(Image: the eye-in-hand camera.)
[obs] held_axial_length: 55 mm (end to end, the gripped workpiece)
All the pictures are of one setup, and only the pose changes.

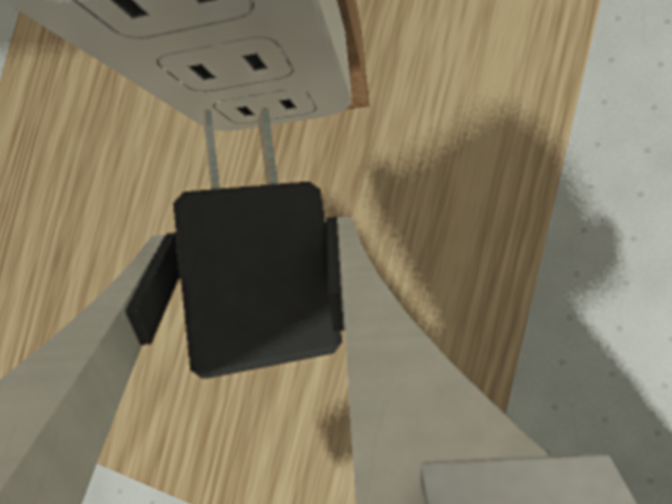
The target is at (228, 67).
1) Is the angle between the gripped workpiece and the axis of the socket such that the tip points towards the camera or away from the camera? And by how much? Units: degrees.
1° away
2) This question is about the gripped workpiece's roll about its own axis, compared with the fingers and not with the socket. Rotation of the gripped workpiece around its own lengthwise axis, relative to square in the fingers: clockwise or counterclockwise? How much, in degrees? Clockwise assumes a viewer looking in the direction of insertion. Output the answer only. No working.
21° clockwise
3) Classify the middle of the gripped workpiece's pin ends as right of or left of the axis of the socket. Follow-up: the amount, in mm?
0.8 mm right

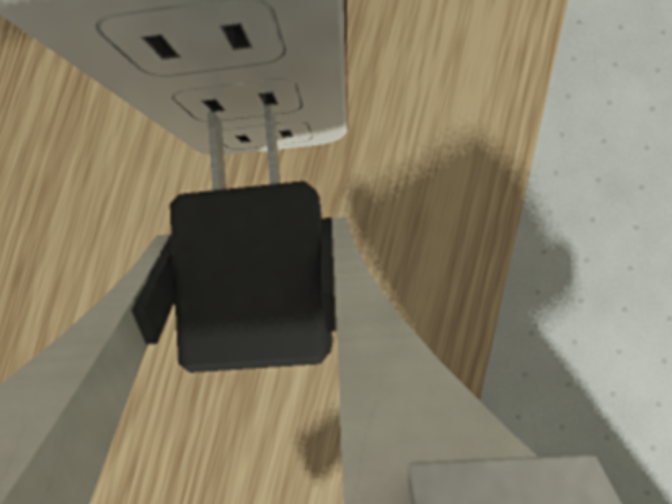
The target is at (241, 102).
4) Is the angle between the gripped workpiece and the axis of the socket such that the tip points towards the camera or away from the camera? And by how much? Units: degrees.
0°
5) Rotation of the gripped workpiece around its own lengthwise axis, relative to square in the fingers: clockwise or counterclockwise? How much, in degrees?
0°
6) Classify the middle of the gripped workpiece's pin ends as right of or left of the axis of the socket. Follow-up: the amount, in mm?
0.0 mm

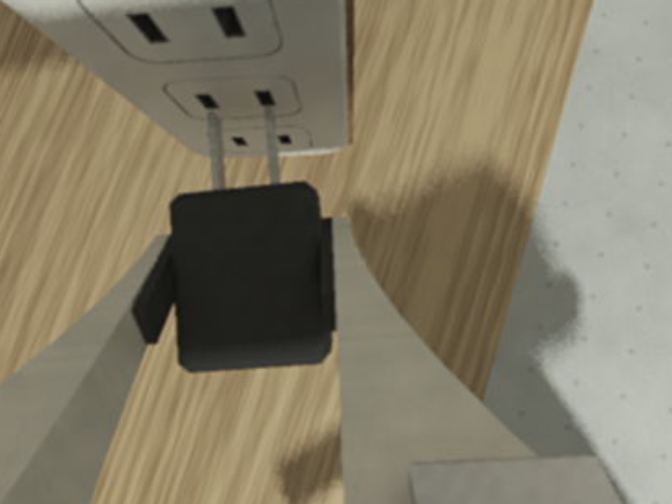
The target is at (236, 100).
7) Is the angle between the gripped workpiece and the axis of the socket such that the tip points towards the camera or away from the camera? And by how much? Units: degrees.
2° towards
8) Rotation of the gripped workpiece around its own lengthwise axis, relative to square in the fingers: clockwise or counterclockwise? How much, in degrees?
1° clockwise
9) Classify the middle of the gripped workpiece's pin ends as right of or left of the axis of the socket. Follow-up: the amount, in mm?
1.2 mm right

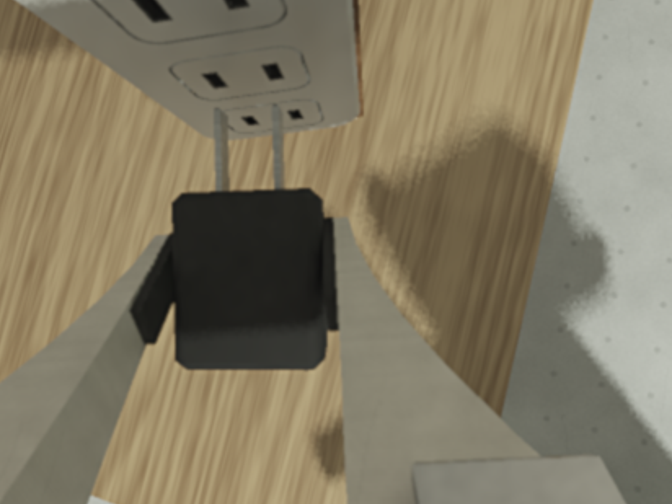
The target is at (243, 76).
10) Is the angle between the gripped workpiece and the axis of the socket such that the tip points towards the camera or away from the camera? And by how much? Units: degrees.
5° towards
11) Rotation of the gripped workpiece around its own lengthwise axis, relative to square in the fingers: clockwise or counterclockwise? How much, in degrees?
0°
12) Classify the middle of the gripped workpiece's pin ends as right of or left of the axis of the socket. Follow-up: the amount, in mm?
0.5 mm right

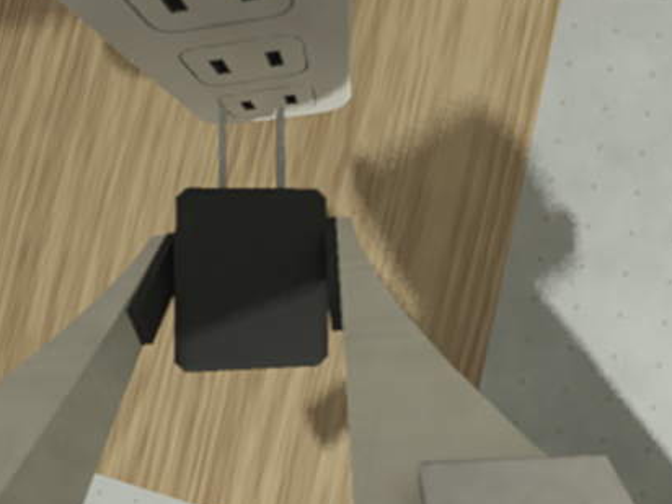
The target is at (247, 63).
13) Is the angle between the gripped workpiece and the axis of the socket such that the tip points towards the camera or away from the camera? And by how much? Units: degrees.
1° towards
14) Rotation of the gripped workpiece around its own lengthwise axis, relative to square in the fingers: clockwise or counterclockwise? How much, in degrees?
14° clockwise
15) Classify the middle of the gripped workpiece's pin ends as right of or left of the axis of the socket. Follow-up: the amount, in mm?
0.1 mm left

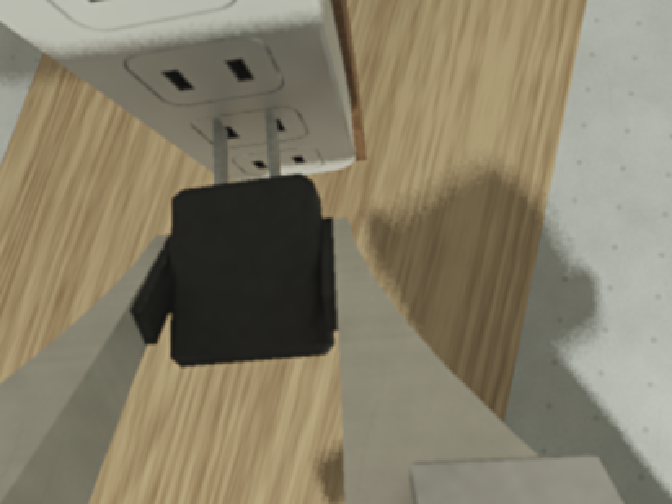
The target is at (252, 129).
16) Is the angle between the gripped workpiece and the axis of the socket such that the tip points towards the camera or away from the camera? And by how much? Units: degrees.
6° away
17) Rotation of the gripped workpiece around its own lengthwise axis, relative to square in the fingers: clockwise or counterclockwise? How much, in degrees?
3° counterclockwise
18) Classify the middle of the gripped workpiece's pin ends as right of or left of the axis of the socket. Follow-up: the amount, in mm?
1.7 mm left

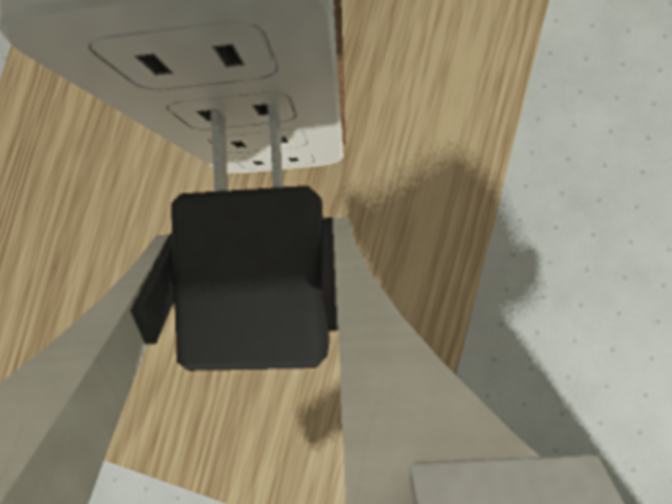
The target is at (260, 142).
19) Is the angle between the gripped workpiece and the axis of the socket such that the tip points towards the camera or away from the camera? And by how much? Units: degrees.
2° towards
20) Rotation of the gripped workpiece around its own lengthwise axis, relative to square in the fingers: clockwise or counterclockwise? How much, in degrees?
0°
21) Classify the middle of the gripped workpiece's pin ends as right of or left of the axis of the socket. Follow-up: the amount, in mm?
3.0 mm left

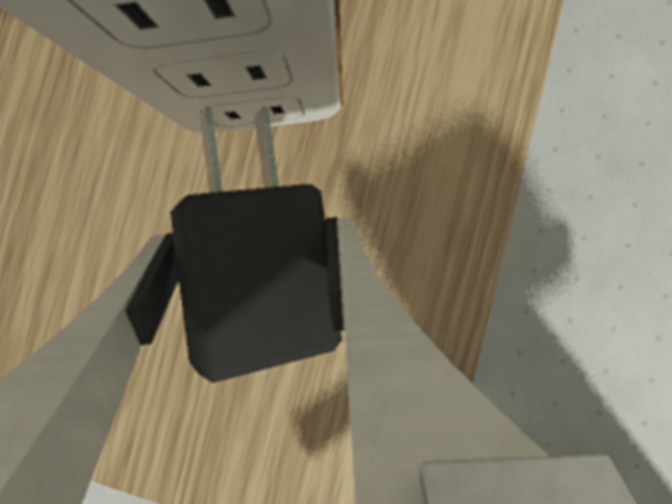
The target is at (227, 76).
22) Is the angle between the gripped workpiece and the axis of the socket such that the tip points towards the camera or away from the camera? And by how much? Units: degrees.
1° towards
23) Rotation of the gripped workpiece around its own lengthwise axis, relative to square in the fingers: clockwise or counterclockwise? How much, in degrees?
29° clockwise
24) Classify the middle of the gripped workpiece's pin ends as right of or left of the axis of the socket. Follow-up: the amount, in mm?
0.7 mm right
